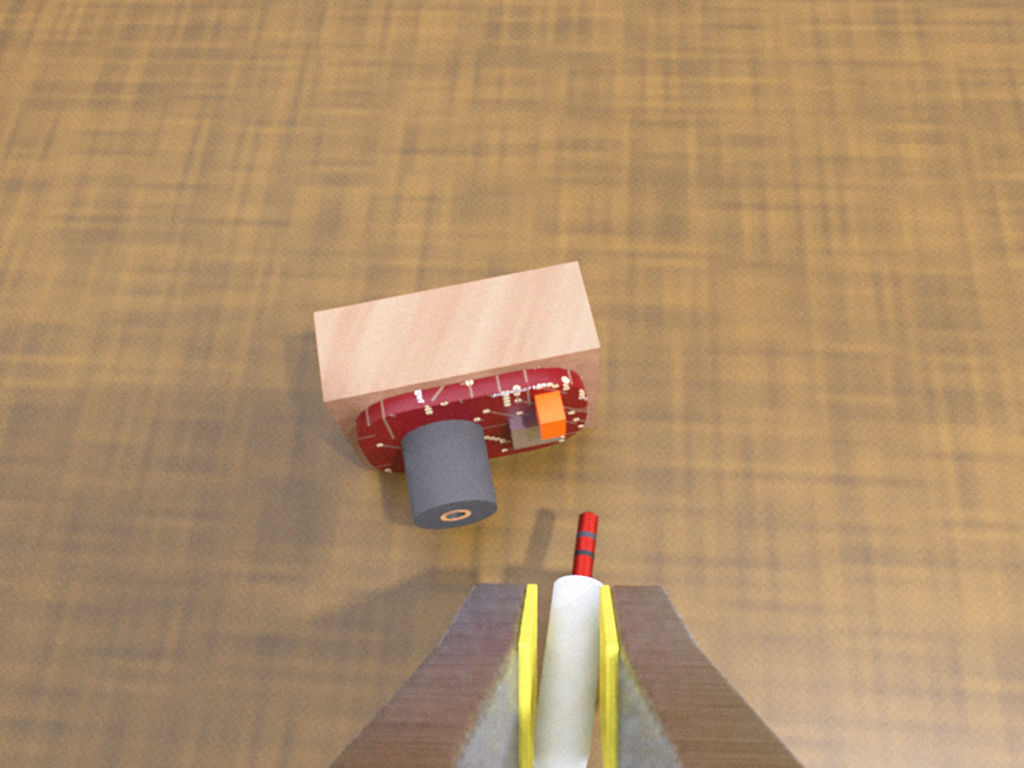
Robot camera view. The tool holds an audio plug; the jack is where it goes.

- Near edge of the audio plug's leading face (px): (589, 511)
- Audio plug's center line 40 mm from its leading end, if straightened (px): (646, 759)
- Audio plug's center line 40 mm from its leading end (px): (560, 750)

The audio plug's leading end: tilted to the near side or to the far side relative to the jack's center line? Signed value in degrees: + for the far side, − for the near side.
15

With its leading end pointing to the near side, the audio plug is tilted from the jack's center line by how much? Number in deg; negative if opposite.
-15
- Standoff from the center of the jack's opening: 4.8 mm
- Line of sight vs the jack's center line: 73°

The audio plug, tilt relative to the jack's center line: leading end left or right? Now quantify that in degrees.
Right, 19°

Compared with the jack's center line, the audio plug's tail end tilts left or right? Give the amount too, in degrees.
Left, 19°
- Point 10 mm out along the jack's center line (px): (465, 570)
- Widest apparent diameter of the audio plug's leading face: 14 px
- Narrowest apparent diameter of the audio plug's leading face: 7 px
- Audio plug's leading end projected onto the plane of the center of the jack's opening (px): (582, 489)
